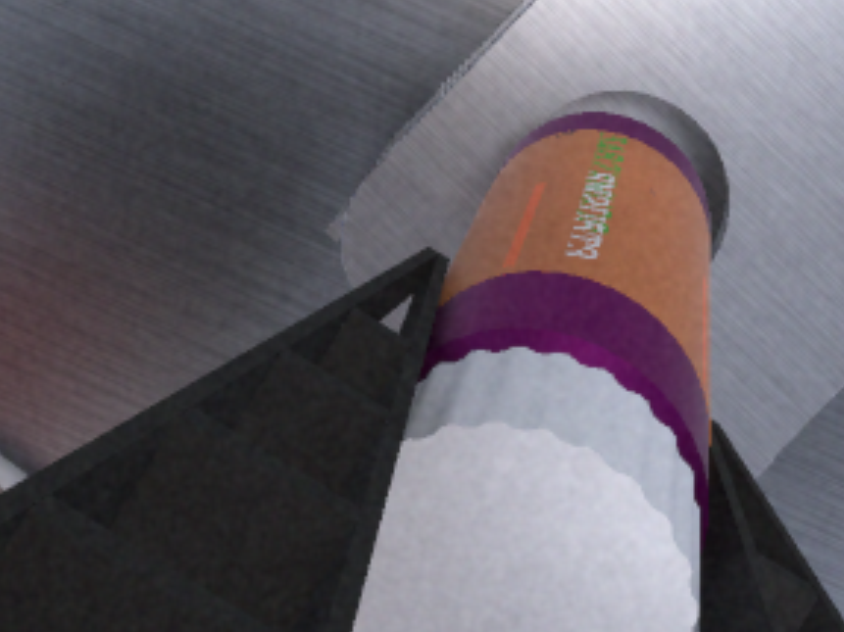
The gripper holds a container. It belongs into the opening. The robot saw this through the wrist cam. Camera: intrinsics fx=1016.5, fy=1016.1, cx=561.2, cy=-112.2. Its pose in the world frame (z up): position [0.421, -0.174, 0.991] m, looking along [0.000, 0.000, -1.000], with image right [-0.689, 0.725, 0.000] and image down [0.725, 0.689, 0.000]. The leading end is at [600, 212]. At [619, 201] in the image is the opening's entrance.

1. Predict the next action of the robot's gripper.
Swing the container's rear end 9° right and 6° toward the camera, pivoting on its leading end. Move the container 4 mm right and 3 mm away from the camera. Then slide it straight in.

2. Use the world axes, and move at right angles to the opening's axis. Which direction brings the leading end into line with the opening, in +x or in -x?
-x

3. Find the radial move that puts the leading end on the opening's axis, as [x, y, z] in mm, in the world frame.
[-0.9, 4.9, 0.0]

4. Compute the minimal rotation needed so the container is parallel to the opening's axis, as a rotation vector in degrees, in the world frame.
[-1, -11, 0]

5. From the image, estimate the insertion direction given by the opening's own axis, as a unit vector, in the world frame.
[0.00, 0.00, -1.00]

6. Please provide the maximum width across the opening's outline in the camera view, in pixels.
221

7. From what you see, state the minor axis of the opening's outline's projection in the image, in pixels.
219

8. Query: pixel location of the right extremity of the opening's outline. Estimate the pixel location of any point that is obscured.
[728, 184]

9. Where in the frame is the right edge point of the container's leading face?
[697, 204]

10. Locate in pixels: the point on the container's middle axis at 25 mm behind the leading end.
[582, 286]

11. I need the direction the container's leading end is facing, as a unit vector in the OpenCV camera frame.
[0.14, -0.13, 0.98]

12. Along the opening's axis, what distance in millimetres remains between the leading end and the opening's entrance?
15 mm

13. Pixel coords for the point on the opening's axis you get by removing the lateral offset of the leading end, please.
[624, 228]

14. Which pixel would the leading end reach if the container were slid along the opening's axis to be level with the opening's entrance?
[597, 186]
